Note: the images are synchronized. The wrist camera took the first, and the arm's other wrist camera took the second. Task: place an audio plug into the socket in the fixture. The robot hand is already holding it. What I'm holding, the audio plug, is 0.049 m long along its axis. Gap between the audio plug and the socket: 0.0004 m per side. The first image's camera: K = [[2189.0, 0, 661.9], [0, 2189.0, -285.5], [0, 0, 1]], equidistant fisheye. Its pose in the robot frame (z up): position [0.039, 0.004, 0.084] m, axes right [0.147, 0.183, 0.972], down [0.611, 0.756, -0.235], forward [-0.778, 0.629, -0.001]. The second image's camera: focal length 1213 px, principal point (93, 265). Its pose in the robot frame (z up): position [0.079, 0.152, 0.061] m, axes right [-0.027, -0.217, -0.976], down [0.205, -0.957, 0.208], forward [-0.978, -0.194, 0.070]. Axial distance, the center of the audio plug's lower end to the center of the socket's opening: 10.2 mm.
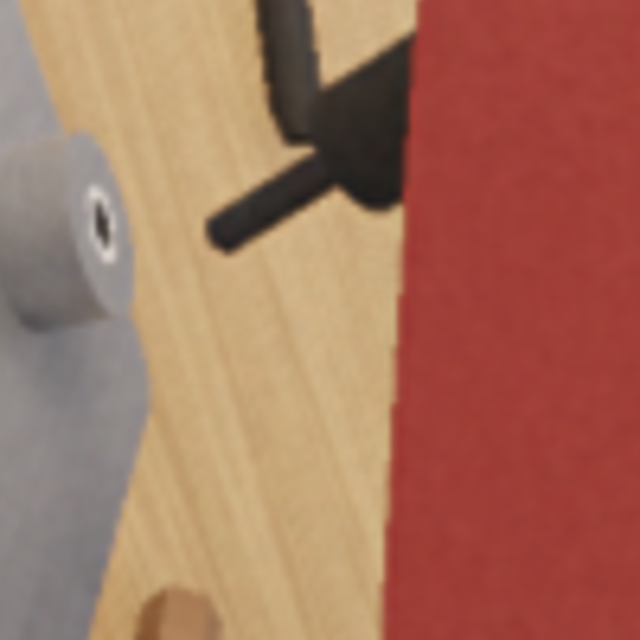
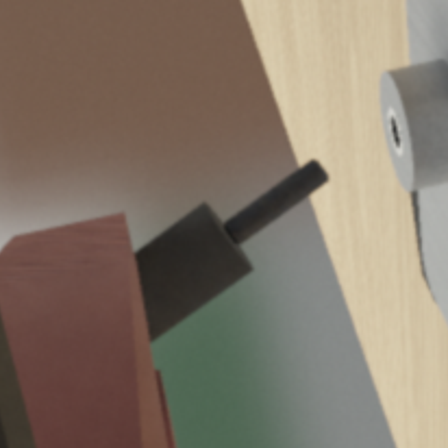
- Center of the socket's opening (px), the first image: (101, 224)
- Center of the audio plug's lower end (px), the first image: (215, 238)
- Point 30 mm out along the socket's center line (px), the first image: (464, 146)
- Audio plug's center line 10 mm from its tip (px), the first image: (311, 178)
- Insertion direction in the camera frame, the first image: [-0.97, 0.23, 0.00]
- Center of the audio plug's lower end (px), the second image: (323, 167)
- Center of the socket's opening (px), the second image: (395, 131)
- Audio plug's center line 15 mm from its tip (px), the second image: (222, 240)
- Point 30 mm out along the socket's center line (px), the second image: (158, 183)
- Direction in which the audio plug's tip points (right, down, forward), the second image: [0.79, -0.58, -0.18]
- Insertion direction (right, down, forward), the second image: [0.98, -0.21, -0.07]
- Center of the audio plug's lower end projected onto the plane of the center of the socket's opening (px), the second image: (407, 149)
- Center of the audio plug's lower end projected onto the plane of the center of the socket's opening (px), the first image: (91, 263)
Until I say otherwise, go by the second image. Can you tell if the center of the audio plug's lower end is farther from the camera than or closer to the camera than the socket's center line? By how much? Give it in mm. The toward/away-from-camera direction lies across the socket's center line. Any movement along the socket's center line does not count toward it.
5 mm closer
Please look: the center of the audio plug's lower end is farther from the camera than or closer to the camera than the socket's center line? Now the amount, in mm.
5 mm closer
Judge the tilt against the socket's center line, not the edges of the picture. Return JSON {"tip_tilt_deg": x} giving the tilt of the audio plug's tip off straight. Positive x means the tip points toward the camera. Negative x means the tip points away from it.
{"tip_tilt_deg": 5.8}
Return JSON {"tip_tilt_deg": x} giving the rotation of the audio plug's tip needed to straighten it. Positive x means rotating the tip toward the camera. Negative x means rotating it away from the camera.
{"tip_tilt_deg": -5.8}
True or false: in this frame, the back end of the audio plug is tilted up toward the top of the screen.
False
